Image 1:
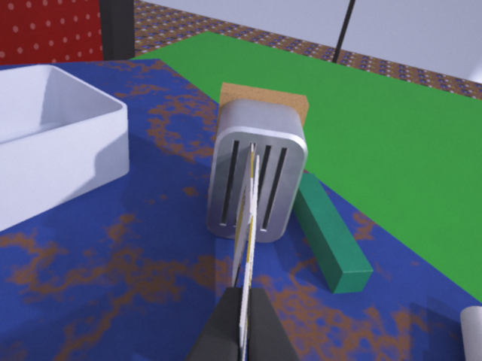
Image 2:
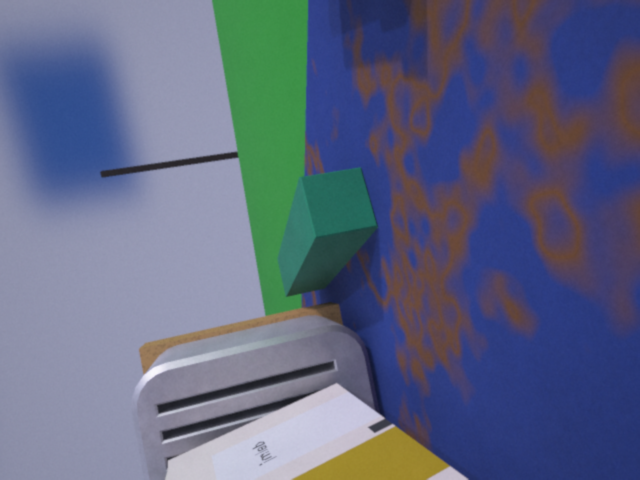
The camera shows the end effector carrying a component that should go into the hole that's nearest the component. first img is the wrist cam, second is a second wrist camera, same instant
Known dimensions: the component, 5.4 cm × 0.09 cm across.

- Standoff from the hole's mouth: 4.7 mm
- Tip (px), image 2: [257, 420]
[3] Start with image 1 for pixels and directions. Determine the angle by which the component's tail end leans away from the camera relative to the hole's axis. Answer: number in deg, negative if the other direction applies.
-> 5
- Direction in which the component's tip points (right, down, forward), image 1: [0.10, -0.64, 0.76]
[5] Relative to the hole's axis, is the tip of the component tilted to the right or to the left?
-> Right
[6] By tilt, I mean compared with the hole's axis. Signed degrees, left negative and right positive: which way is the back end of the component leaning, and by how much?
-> -4°
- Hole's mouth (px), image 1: [258, 190]
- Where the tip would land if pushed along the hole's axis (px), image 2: [256, 416]
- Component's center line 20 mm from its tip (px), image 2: [271, 445]
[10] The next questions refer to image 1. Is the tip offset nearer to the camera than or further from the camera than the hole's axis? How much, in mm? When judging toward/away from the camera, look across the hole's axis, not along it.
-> 0.1 mm further
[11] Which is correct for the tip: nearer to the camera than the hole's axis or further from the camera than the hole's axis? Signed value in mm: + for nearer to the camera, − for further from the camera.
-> -0.1
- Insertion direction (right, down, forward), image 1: [0.04, -0.57, 0.82]
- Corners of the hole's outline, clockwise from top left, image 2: [161, 432], [338, 385], [340, 393], [163, 441]
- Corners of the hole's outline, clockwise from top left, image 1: [266, 145], [271, 146], [252, 228], [247, 227]
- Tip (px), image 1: [256, 196]
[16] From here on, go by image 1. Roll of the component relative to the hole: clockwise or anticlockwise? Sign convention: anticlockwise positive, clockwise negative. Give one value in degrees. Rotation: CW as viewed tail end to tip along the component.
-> 8
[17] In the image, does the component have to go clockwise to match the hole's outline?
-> Yes.
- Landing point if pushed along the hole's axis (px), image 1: [256, 190]
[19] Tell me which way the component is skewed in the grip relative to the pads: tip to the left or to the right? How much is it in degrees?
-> 3° right
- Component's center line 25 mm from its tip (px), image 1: [253, 231]
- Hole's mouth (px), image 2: [254, 412]
